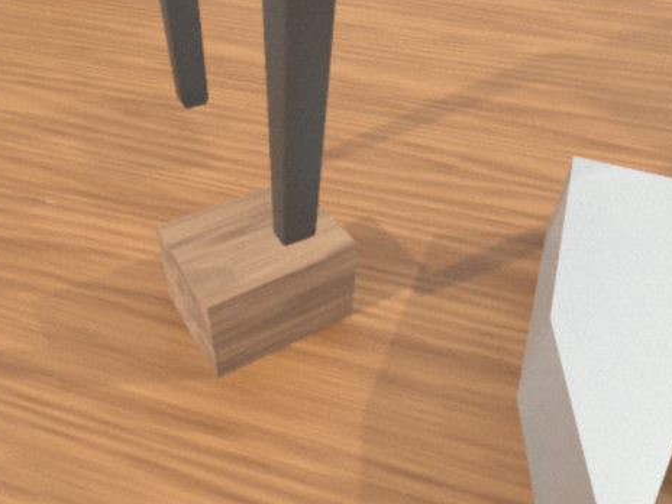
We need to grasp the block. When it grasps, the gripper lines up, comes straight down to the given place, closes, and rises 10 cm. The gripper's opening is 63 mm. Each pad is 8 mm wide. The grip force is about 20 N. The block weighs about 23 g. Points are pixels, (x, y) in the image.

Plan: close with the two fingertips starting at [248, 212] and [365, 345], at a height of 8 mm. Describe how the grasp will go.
It's held firmly, and lifts cleanly.
